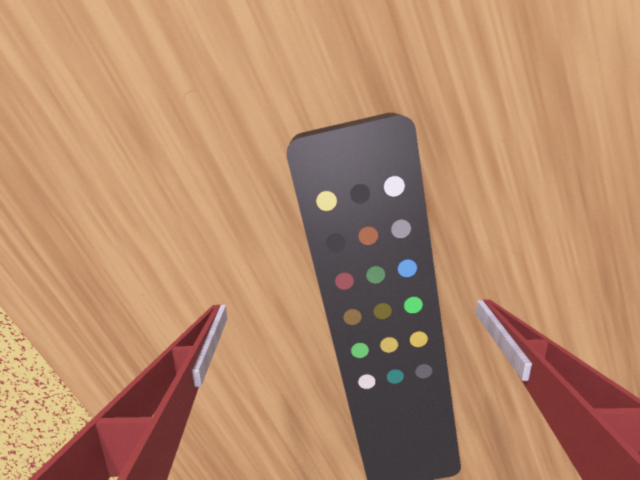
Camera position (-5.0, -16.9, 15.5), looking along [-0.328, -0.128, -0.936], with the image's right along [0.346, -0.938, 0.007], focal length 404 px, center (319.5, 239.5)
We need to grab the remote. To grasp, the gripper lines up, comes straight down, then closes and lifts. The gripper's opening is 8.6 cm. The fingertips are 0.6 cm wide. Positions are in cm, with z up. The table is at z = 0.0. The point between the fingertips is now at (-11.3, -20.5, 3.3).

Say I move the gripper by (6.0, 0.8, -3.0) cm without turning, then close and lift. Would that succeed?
No
